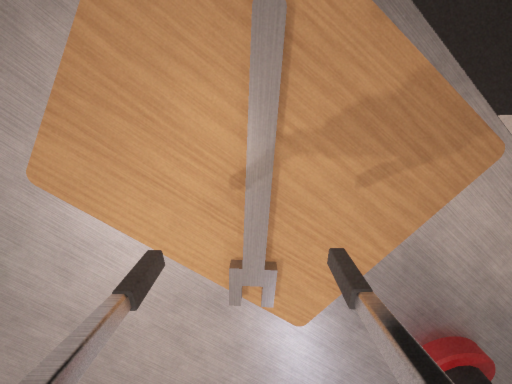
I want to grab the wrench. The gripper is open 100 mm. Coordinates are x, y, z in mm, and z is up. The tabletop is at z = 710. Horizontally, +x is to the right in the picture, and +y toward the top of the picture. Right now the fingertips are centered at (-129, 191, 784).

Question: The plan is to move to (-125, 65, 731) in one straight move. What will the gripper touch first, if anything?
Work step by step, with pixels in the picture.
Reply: Path of the gripper's tip: (245, 257) to (254, 320)
Height above the table: 74 mm to 21 mm
Nothing is in the way.
Answer: Nothing
